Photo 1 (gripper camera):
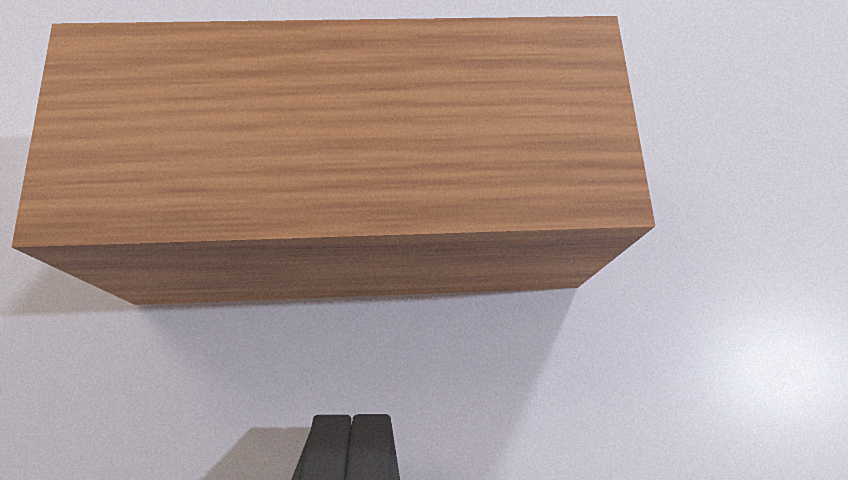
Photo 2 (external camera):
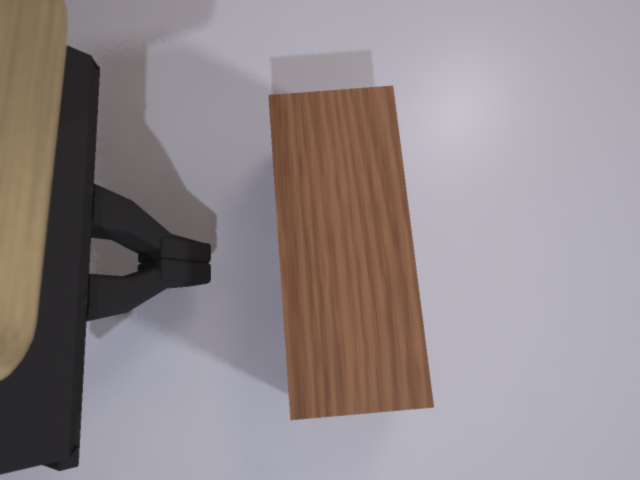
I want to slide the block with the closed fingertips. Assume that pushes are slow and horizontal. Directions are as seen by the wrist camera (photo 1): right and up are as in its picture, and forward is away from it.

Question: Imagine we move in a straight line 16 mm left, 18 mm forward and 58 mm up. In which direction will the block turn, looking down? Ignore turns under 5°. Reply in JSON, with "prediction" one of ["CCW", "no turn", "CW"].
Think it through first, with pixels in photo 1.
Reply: The push goes from (353, 446) to (298, 183).
In photo 1, it goes mostly up.
The center of mass is at (352, 174). Projected to the push's height, it's at (355, 189).
The push's line passes left of the center of mass.
Pushing up, left of the center of mass, turns it clockwise.
Answer: {"prediction": "CW"}
